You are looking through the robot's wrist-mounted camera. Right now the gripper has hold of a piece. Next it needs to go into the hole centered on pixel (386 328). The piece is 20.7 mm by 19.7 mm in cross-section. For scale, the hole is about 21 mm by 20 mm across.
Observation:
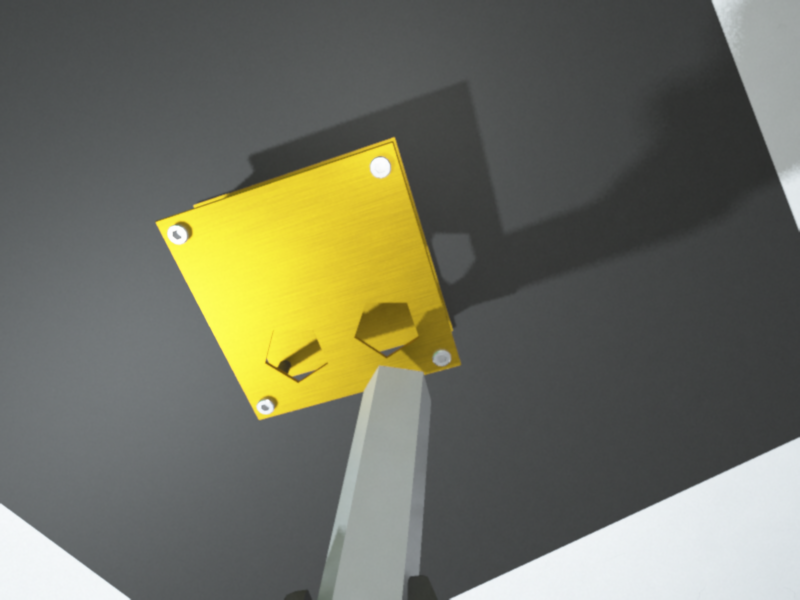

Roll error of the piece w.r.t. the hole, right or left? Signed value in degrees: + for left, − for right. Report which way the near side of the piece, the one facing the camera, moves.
-6
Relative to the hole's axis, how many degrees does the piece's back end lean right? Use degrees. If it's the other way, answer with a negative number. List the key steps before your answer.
Tip at [398, 385]
50 mm back along its center line: [373, 562]
If it were straight, that would be at [397, 523]
The difference has a component of 23.3 px left
At about 4.82 px/mm, that's 23.3 / 4.82 = 4.8 mm
Its back end leans asin(4.8 / 50) = 6° that way, so its tip points right
Answer: -6
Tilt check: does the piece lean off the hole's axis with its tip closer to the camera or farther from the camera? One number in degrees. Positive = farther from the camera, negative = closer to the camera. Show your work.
Tip at [398, 385]
50 mm back along its center line: [373, 562]
If it were straight, that would be at [397, 523]
The difference has a component of 49.6 px farther from the camera
At about 3.51 px/mm, that's 49.6 / 3.51 = 14.1 mm
Its back end leans asin(14.1 / 50) = 16° that way, so its tip points closer to the camera
Answer: -16
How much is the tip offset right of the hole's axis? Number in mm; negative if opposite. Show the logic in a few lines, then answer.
Tip at [398, 385], hole at [386, 328]
Gap along the axis ≈ 13.9 mm
Pushed straight in, it lands at [399, 362]
Its miss has a component of 13.8 px right
Scale that way ≈ 3.07 px/mm
Offset = 13.8 / 3.07 = 4.5 mm
Answer: 4.5
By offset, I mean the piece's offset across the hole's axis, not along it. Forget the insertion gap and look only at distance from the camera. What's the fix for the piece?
Move it toward the camera.
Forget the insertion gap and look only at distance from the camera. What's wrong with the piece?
Too far from the camera.
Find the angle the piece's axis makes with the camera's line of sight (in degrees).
49°
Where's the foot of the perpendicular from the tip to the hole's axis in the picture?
[385, 348]
